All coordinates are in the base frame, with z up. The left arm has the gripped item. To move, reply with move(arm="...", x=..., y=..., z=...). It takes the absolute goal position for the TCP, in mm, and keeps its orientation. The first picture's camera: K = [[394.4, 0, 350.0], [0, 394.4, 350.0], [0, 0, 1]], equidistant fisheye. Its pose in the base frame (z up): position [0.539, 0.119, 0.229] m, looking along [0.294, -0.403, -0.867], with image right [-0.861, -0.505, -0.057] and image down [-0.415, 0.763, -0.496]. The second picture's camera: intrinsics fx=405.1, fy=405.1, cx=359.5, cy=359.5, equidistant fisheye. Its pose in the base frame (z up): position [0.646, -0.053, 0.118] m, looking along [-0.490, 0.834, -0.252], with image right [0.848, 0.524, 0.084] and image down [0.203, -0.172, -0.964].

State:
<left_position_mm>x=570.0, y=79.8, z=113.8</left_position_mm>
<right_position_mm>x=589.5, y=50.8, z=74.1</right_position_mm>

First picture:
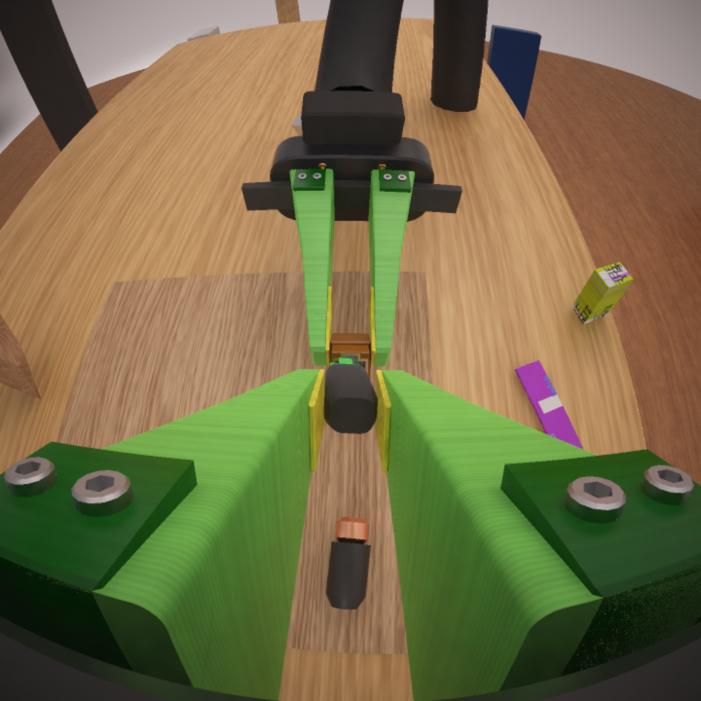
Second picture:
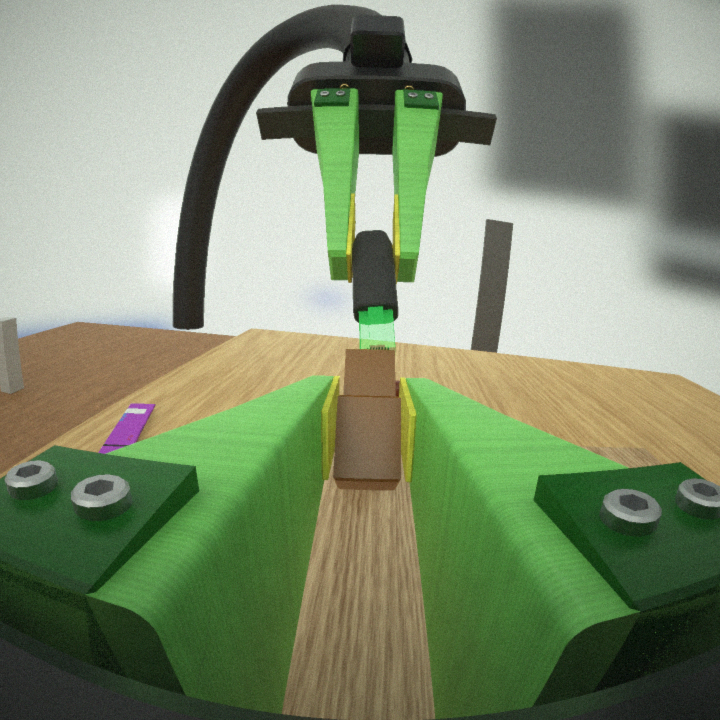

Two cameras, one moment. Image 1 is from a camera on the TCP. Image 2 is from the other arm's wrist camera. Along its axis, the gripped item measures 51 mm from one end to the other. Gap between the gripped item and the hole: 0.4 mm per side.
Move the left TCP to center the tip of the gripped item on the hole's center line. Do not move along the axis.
move(arm="left", x=567.8, y=78.4, z=113.7)
